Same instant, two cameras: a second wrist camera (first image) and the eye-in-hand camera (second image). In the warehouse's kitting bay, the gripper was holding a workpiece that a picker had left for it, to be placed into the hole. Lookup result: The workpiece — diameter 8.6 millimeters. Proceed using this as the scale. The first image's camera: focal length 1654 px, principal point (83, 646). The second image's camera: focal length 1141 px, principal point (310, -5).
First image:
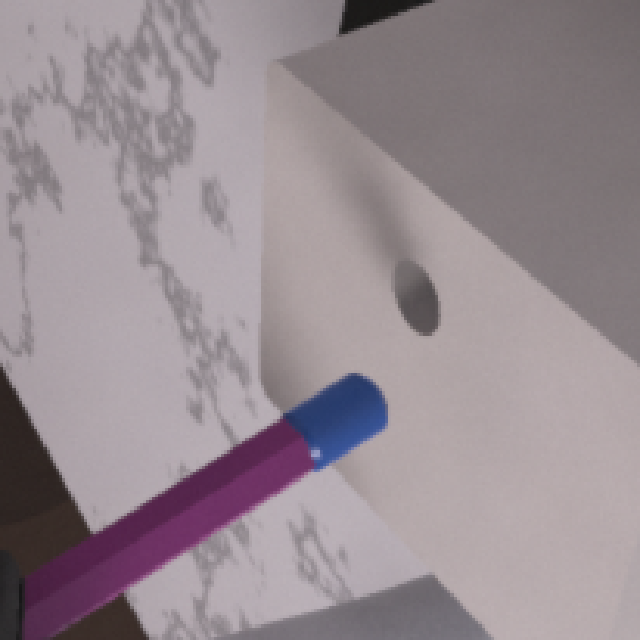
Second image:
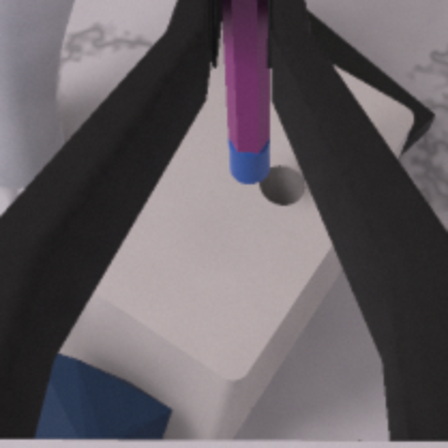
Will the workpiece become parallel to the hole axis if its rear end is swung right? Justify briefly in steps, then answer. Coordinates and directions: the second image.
Leading end at (249, 169)
50 mm back along its center line: (246, 22)
If it were straight, that would be at (285, 24)
The difference has a component of 38.1 px left
At about 5.5 px/mm, that's 38.1 / 5.5 = 6.9 mm
Its rear end leans asin(6.9 / 50) = 8° that way, so its leading end points right
Answer: Yes
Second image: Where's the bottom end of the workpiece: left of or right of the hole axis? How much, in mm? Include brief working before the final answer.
Leading end at (249, 169), hole at (282, 185)
Gap along the axis ≈ 11.9 mm
Pushed straight in, it lands at (243, 197)
Its miss has a component of 34.6 px left
Scale that way ≈ 4.46 px/mm
Offset = 34.6 / 4.46 = 7.8 mm
Answer: Left, 7.8 mm
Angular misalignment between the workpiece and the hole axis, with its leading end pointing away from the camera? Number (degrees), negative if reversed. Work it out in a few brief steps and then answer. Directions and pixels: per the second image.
If it were straight, the workpiece would be seen about 33° from end-on
It's seen about 32° from end-on
Its rear end leans 33 - 32 = 1° toward the camera, so its leading end points away from the camera
Answer: 1
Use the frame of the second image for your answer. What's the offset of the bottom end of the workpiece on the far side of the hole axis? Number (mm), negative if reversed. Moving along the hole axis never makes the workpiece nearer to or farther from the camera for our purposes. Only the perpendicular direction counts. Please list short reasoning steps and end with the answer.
The second image: leading end at (249, 169), hole at (282, 185)
The first image: leading end at (372, 397), hole at (416, 297)
Let g be the gap along the axis, d the offset away from the second image's camera, and s the offset to the right in the second image
s ≈ -7.8 mm
In the second image it looks 1.3 mm out along the axis: 0.53 g + 0.85 d + 0.02 s = 1.3
In the first image it looks 9.6 mm out along the axis: 0.87 g + 0.44 d - 0.23 s = 9.6
Solving: g = 11.8 mm, d = -5.7 mm
Answer: -5.7
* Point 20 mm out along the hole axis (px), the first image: (286, 353)
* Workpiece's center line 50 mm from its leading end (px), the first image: (49, 600)
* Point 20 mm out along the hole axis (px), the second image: (296, 136)
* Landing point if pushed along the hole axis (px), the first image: (448, 364)
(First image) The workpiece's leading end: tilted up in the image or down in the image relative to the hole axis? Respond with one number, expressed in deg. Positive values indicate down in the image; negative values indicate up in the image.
-8
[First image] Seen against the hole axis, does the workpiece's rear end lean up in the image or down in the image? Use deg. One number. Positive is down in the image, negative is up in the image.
8
